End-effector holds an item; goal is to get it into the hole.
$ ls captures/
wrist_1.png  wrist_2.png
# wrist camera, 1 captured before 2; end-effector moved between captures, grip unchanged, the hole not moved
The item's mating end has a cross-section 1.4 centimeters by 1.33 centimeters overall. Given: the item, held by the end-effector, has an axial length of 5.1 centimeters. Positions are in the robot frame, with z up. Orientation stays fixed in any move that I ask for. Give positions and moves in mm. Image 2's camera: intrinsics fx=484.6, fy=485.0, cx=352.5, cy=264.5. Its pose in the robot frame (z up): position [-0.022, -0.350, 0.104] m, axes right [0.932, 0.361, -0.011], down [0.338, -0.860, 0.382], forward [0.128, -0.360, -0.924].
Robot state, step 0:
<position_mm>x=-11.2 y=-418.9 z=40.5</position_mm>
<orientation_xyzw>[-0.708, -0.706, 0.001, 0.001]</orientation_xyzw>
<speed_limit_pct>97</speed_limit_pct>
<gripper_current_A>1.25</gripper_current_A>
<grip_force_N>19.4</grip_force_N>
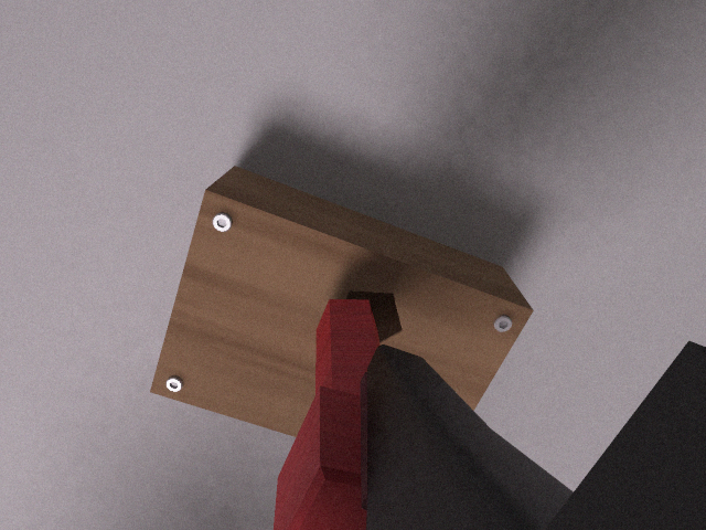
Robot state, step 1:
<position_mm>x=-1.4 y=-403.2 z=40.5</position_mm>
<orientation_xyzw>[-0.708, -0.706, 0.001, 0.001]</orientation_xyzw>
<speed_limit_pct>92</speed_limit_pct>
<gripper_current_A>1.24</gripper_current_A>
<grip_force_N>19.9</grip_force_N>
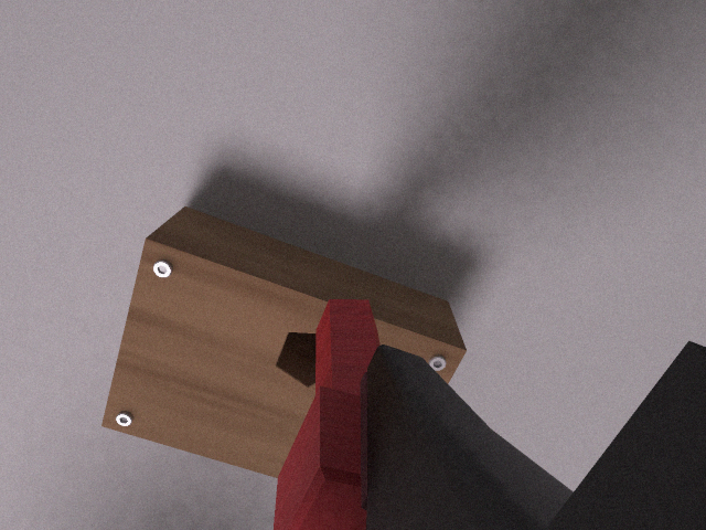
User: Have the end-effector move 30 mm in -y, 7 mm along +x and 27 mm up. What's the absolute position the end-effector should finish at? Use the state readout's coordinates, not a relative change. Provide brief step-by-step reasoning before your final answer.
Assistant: Now at x=-1.4 y=-403.2 z=40.5
Move by x=7.0 y=-30.0 z=27.0
x: -1.4 + 7.0 = 5.6
y: -403.2 - 30.0 = -433.2
z: 40.5 + 27.0 = 67.5
Answer: x=5.6 y=-433.2 z=67.5

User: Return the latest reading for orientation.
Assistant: [-0.708, -0.706, 0.001, 0.001]

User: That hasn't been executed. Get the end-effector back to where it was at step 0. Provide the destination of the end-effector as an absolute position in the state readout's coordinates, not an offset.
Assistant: x=-11.2 y=-418.9 z=40.5
